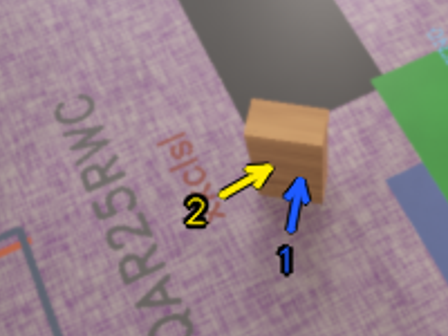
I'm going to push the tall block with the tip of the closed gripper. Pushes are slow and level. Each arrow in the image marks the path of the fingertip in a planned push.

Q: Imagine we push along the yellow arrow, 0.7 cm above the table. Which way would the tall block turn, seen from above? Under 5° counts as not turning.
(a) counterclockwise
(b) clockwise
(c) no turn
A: b
